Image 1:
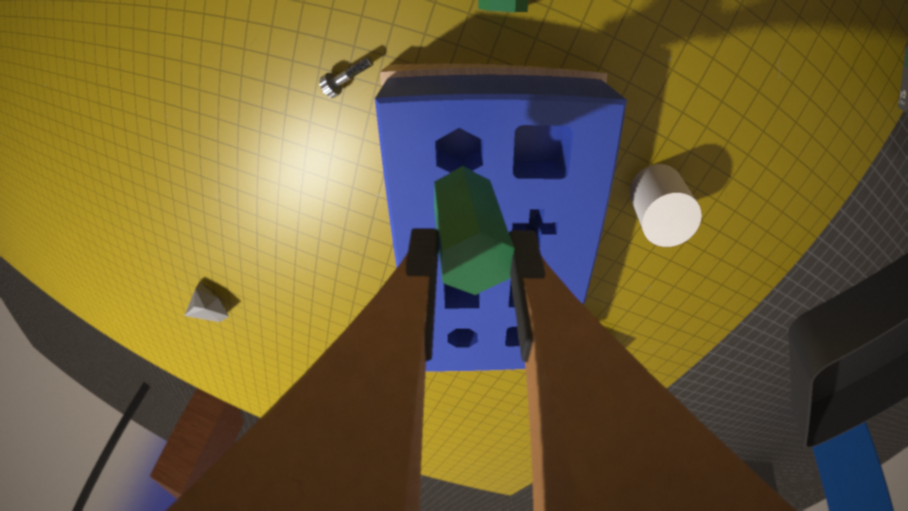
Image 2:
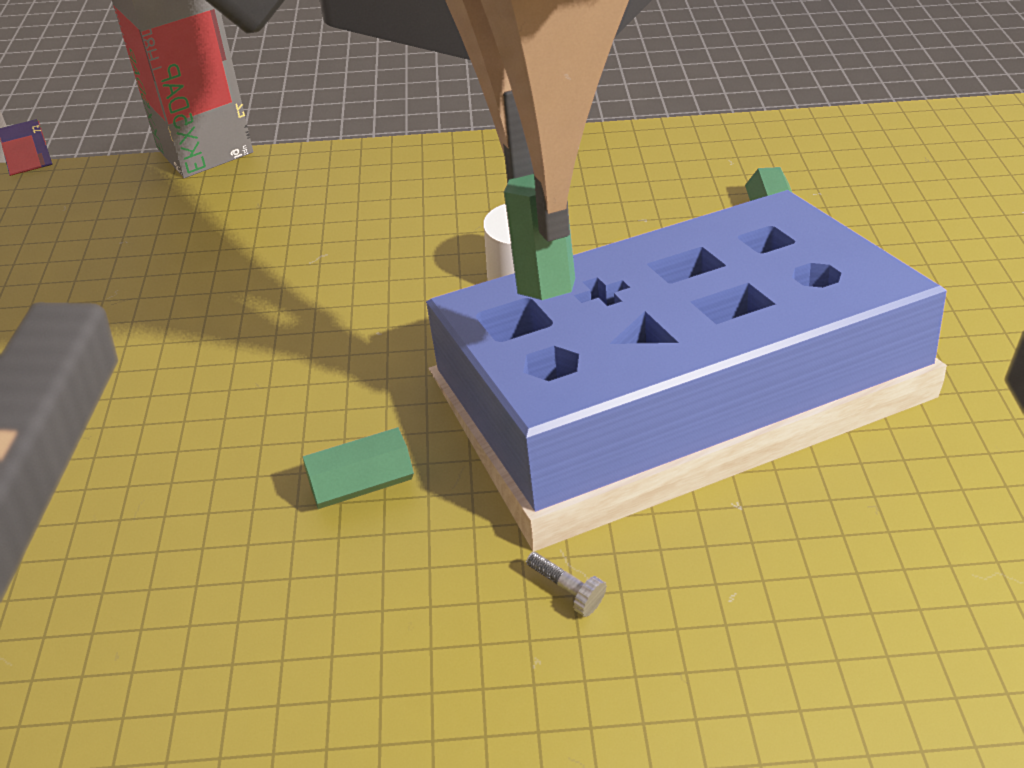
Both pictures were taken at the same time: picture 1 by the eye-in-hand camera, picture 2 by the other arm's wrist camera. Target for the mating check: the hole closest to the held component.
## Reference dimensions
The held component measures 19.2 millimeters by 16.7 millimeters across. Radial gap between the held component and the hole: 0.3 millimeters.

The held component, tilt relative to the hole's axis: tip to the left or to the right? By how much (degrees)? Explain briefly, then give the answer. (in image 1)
Tip at [461, 194]
30 mm back along its center line: [475, 257]
If it were straight, that would be at [463, 257]
The difference has a component of 11.8 px to the right
At about 4.15 px/mm, that's 11.8 / 4.15 = 2.8 mm
Its back end leans asin(2.8 / 30) = 5° that way, so its tip points to the left
Final answer: Left, 5°
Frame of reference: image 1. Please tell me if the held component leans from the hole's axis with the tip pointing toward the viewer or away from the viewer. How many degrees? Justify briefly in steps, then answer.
If it were straight, the held component would be seen about 30° from end-on
It's seen about 31° from end-on
Its back end leans 31 - 30 = 1° away from the viewer, so its tip points toward the viewer
Final answer: Toward, 1°
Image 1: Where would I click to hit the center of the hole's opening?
[459, 153]
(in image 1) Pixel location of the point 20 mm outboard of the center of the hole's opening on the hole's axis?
[460, 179]
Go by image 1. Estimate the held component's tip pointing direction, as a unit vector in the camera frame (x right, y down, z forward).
[-0.10, -0.63, 0.77]
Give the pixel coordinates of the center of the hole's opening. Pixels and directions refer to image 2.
[551, 363]
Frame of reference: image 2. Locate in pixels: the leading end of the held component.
[546, 286]
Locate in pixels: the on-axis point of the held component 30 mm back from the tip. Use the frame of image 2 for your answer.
[535, 193]
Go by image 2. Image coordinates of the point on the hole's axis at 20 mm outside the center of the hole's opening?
[546, 310]
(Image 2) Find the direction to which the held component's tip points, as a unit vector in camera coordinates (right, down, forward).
[0.12, 0.85, 0.51]
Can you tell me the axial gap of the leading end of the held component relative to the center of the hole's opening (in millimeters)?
28.4 mm
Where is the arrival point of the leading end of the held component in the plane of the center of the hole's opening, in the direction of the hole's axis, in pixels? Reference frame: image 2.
[553, 361]
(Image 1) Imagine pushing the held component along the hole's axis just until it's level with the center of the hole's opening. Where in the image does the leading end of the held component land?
[460, 155]
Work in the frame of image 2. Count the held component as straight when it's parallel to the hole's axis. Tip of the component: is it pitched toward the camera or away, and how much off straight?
Toward, 5°
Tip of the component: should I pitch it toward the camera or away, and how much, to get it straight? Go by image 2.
Away, 5°
